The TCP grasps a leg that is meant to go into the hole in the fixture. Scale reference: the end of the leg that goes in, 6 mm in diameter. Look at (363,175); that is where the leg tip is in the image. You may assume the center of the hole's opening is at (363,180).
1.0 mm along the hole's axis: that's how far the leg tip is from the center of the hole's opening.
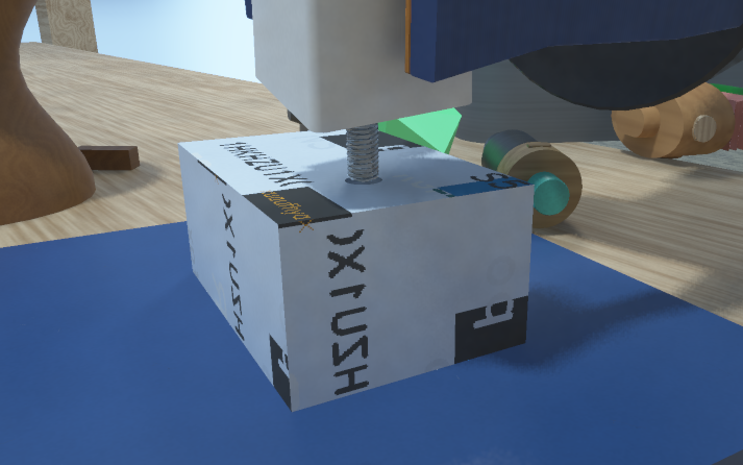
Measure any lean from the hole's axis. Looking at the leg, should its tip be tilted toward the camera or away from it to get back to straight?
toward

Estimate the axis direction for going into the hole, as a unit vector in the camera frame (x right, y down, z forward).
[-0.01, 0.94, 0.33]

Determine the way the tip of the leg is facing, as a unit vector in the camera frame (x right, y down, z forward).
[-0.04, 0.84, 0.55]

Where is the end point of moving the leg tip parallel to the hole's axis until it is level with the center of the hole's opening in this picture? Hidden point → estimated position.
(363,180)

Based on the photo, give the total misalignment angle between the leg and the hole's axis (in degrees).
14.2°
